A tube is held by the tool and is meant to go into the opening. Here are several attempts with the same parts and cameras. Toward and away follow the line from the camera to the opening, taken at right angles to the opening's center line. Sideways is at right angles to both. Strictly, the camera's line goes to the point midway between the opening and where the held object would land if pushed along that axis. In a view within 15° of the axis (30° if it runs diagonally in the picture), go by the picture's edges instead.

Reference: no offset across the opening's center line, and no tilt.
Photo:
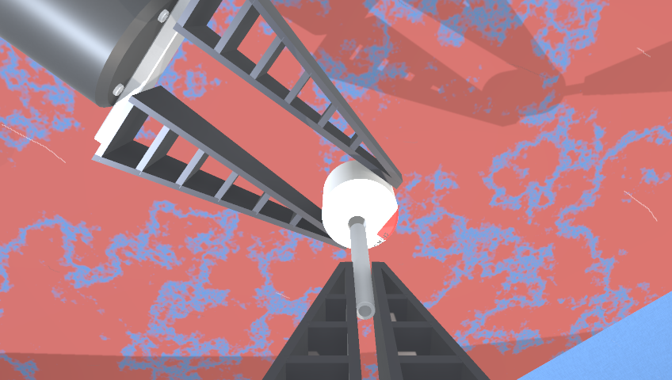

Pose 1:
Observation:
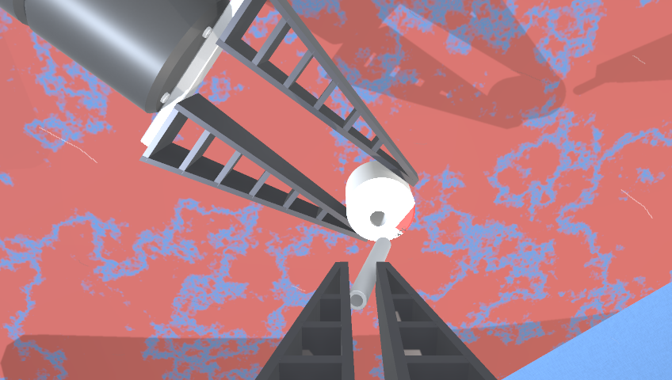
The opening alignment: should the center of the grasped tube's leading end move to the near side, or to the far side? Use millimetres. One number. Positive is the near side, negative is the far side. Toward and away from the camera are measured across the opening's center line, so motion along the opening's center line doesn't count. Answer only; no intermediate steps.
-2
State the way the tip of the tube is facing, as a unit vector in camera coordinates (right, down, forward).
[0.21, -0.20, 0.96]
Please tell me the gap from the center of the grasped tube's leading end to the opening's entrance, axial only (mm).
30 mm

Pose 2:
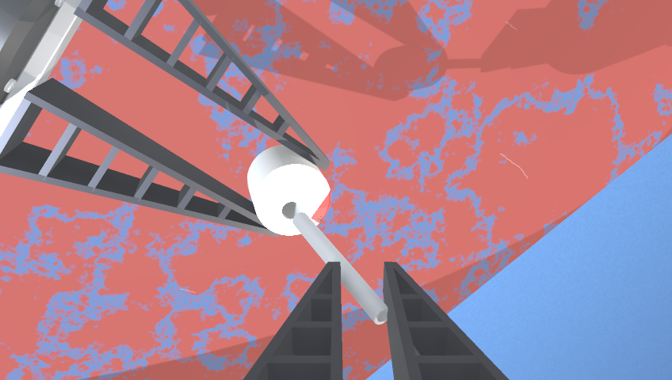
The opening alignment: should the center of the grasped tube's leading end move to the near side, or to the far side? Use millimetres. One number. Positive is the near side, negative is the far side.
-1
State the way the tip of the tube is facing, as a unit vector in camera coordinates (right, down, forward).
[-0.50, -0.48, 0.72]
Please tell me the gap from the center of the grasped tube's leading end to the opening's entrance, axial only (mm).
12 mm

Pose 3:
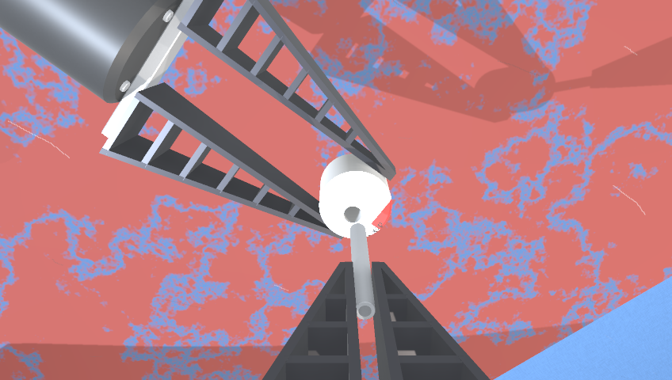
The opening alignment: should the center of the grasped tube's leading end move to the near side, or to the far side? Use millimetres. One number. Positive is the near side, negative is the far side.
-1
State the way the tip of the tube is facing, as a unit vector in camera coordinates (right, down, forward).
[-0.01, -0.35, 0.94]
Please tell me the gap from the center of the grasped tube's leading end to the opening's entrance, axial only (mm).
18 mm

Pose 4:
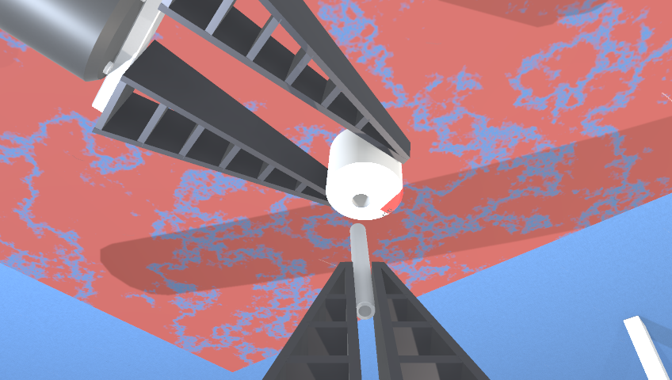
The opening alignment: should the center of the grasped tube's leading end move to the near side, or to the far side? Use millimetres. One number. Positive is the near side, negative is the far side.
5
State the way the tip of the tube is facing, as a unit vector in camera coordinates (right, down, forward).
[-0.01, -0.35, 0.94]
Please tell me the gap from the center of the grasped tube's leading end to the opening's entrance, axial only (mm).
12 mm

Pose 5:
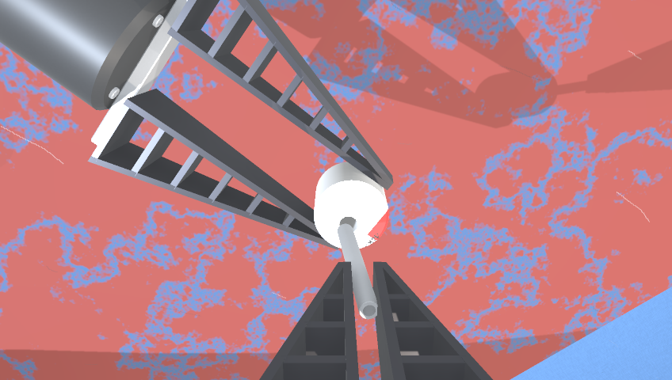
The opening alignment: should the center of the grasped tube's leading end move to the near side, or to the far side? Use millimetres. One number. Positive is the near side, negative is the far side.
-2
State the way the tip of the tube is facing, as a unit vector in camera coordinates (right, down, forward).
[-0.12, -0.35, 0.93]
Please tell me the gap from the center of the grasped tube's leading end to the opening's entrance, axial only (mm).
10 mm

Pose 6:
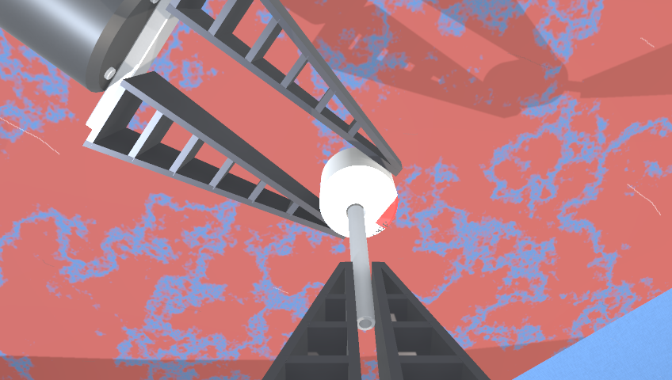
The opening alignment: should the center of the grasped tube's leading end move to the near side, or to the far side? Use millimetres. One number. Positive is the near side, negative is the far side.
-2
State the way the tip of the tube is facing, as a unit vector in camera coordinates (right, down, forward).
[-0.03, -0.56, 0.83]
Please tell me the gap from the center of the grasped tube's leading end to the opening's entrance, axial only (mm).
3 mm

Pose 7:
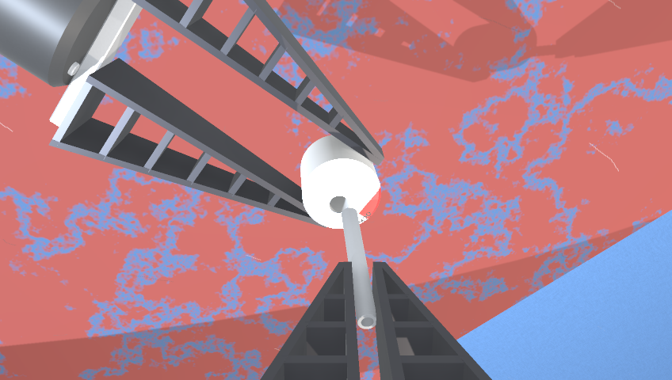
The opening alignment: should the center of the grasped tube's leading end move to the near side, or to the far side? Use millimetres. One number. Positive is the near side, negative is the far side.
3
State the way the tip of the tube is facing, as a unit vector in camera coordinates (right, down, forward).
[-0.08, -0.53, 0.84]
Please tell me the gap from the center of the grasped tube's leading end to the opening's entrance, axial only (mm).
4 mm
